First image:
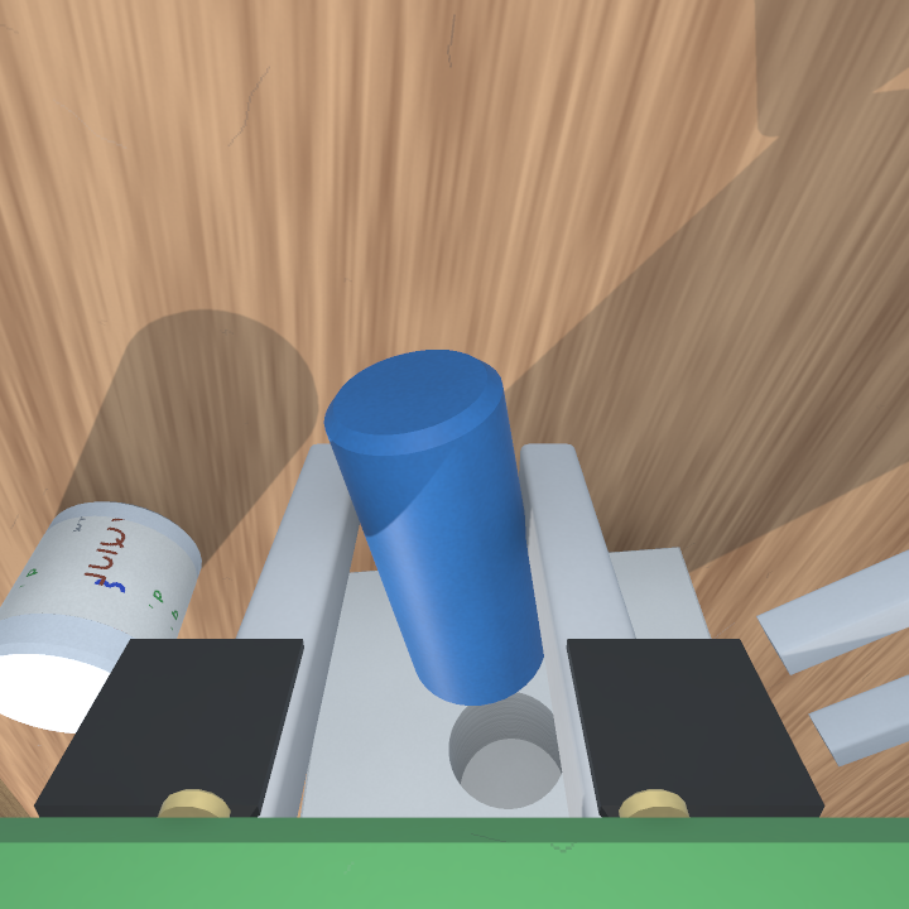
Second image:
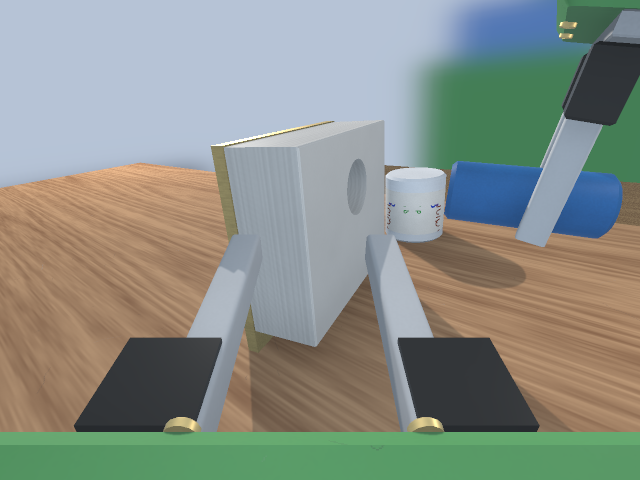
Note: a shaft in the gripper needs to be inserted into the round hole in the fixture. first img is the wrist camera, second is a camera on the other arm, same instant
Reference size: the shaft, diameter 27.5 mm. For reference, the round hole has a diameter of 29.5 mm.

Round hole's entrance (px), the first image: [506, 746]
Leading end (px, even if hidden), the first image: [480, 650]
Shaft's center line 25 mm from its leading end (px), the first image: [457, 567]
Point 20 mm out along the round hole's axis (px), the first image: [502, 707]
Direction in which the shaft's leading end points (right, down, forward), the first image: [0.19, 0.79, 0.58]
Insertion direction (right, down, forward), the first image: [0.11, 0.74, 0.66]
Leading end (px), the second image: [448, 189]
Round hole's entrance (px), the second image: [357, 187]
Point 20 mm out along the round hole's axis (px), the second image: [395, 189]
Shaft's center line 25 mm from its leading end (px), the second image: [505, 196]
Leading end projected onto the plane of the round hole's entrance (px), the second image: [359, 185]
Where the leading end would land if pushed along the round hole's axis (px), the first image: [494, 747]
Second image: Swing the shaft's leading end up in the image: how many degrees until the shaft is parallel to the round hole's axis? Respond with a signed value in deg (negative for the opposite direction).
-4.0
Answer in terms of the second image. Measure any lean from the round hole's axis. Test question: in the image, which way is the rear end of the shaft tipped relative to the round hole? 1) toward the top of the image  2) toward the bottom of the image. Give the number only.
2
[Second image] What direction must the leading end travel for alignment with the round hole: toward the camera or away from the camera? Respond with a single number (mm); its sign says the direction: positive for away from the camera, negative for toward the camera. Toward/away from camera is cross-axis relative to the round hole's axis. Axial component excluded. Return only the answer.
-2.9
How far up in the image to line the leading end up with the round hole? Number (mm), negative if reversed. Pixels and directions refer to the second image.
-0.8
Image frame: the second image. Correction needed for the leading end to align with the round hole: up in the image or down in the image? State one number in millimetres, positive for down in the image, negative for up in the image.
0.8
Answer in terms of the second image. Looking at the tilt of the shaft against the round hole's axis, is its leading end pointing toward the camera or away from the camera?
Toward
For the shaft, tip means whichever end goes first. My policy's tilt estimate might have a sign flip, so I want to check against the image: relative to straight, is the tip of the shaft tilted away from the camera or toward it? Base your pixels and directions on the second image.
The tip is tilted toward the camera.
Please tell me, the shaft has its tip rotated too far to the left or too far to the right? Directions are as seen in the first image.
Too far to the right.
